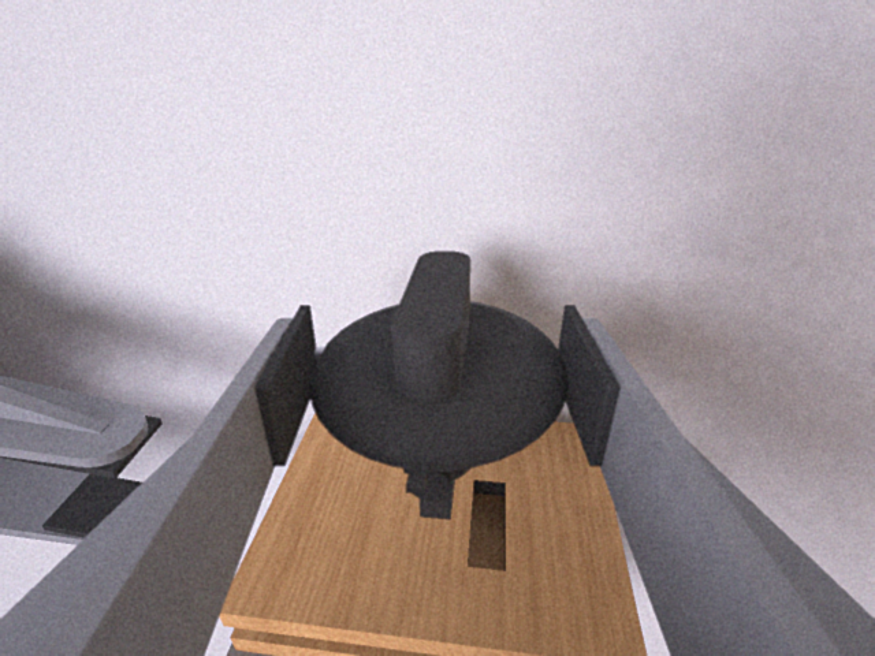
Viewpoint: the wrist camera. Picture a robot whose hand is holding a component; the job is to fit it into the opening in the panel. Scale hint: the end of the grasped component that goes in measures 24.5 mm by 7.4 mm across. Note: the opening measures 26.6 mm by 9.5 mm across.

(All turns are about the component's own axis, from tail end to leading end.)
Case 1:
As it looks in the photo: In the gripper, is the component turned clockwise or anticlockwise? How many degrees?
clockwise, 7.0°
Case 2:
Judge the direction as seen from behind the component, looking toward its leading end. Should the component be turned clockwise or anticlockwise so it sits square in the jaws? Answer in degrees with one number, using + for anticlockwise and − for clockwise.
7.0
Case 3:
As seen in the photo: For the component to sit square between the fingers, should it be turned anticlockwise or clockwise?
anticlockwise
